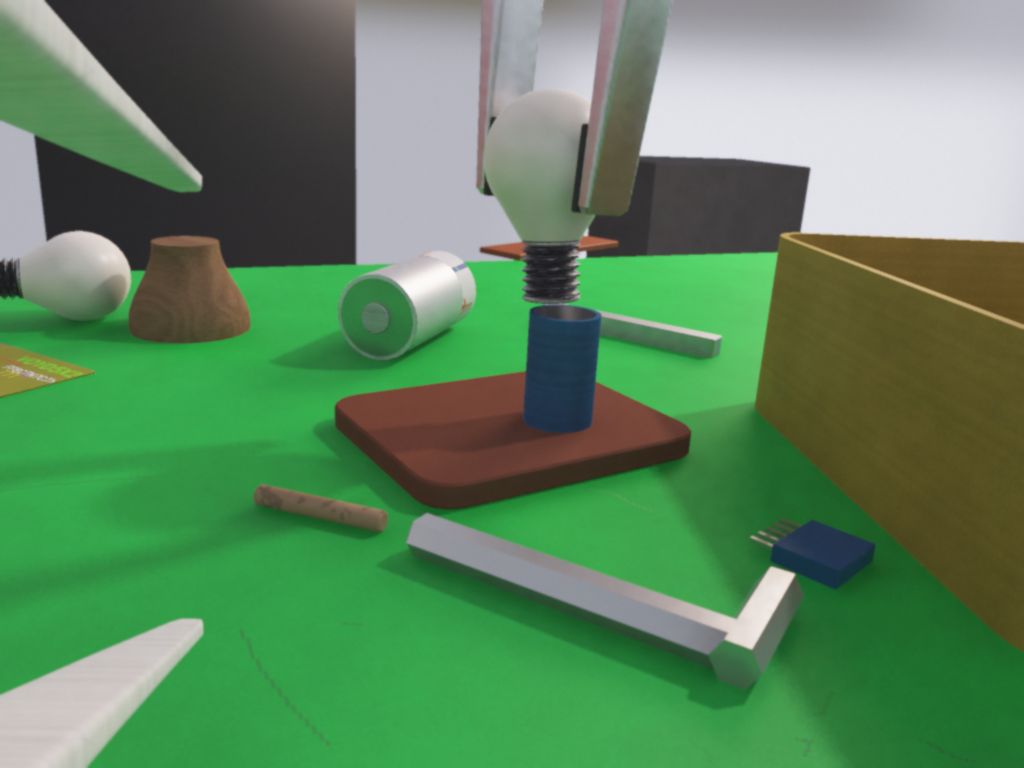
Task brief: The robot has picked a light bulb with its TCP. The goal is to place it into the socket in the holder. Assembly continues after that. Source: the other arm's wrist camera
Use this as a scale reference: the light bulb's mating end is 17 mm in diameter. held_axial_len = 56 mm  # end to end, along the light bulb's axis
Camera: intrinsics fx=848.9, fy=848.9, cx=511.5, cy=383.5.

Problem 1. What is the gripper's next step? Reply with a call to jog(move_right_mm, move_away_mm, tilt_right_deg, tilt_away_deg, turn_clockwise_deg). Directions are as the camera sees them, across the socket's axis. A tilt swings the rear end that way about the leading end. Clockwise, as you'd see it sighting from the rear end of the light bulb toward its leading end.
jog(4.3, -1.7, 4, -3, 0)
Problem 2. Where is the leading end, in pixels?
(550, 299)
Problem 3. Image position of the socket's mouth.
(565, 312)
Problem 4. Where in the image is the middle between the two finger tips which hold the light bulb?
(547, 204)
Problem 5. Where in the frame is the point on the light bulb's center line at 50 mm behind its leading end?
(550, 114)
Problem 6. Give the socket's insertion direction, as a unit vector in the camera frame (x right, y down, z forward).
[-0.05, 0.95, 0.31]
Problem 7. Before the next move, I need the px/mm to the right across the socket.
3.6
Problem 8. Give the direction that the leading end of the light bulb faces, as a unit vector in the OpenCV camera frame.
[0.01, 0.97, 0.25]
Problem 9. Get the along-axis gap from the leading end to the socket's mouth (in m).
0.0031 m
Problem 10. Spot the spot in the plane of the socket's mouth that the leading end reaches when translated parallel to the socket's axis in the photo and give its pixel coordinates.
(550, 310)
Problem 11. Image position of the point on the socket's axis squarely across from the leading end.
(566, 301)
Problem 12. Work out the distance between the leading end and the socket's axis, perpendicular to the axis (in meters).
0.0047 m
